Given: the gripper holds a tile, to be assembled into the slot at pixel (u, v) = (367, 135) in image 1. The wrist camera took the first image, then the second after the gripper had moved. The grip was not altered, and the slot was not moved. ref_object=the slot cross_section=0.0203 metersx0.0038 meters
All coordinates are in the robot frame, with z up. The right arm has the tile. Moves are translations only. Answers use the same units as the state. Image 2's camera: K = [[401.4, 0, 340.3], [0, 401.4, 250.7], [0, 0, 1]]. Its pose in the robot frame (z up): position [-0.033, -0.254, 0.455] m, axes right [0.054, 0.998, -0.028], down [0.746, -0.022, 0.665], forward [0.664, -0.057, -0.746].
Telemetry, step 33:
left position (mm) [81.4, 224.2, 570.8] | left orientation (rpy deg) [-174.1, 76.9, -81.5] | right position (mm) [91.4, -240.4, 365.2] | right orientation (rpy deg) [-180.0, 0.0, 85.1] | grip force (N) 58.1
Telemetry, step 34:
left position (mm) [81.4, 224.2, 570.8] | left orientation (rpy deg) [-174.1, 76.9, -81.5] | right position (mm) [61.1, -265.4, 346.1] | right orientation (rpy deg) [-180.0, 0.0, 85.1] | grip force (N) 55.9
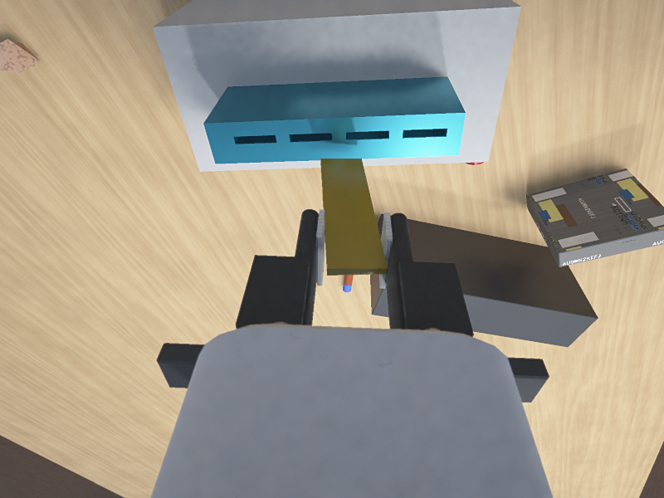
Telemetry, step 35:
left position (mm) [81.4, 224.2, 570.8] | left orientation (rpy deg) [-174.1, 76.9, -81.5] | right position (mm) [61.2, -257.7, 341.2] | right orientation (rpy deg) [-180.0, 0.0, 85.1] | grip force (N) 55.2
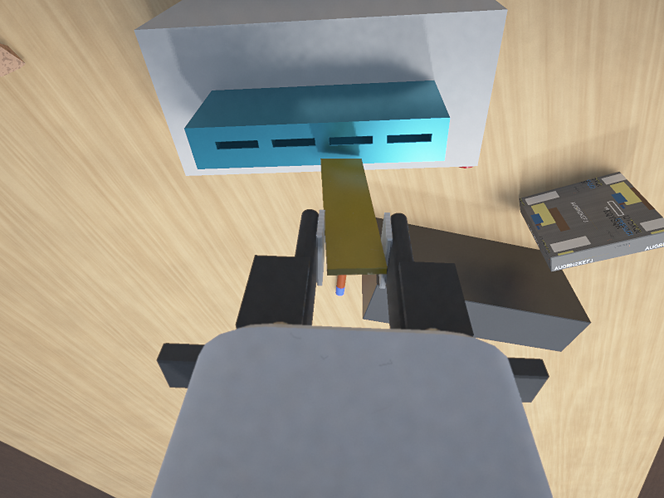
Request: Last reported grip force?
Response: 55.2 N
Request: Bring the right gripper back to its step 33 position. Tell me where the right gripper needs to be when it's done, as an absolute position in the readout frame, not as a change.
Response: [91.4, -240.4, 365.2]
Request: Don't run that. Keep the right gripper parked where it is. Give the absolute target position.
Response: [61.2, -257.7, 341.2]
